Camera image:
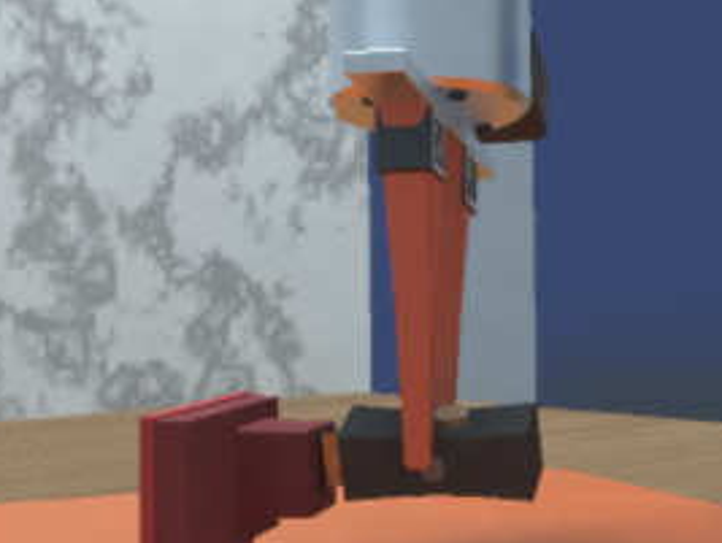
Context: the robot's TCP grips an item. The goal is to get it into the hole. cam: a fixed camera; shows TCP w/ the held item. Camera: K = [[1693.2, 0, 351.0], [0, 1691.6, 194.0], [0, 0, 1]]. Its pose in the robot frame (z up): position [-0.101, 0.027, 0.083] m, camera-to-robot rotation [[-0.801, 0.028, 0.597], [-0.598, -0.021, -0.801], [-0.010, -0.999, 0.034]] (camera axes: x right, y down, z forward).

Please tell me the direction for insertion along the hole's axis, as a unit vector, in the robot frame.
[0.93, 0.37, 0.00]

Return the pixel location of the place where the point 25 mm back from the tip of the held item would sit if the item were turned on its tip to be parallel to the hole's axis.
(420, 455)

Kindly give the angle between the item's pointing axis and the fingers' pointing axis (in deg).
90

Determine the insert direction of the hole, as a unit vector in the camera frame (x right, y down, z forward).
[-0.97, 0.02, 0.26]

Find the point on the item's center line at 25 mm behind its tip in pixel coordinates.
(420, 452)

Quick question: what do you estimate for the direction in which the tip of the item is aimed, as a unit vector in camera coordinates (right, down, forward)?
[-0.96, 0.05, 0.26]

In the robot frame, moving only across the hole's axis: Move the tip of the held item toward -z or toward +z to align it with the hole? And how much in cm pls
0.4 cm -z

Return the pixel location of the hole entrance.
(323, 468)

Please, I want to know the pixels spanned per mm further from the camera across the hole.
1.0

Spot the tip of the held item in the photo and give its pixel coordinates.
(328, 453)

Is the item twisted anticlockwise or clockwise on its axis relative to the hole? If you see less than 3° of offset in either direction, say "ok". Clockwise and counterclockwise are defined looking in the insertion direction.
Anticlockwise

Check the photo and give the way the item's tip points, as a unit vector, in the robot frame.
[0.93, 0.37, -0.03]

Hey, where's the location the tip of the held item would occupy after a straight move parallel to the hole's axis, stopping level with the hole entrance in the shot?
(320, 452)

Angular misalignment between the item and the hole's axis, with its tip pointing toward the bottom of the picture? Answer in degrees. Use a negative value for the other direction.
+2

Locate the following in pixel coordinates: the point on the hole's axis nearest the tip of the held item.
(331, 468)

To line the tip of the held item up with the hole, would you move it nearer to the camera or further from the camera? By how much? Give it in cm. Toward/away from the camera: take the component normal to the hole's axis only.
Can't tell exactly from this view: somewhere between 0.5 cm nearer and 0.6 cm further. A closer look or another angle would help.
